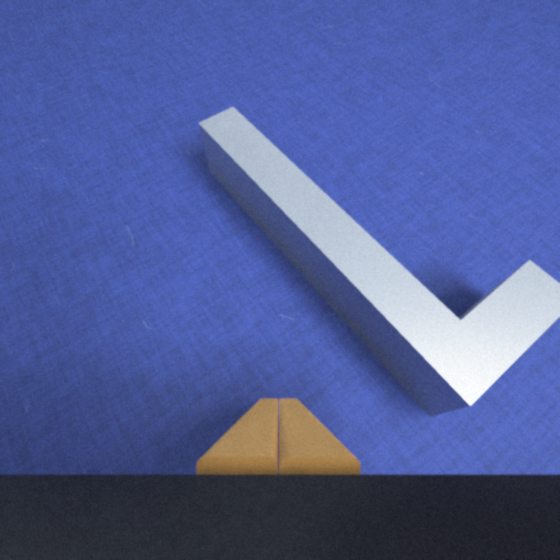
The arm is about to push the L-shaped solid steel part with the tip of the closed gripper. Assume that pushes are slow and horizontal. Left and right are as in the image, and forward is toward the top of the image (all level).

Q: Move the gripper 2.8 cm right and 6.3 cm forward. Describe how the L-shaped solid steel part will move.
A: It slides along with almost no turn.
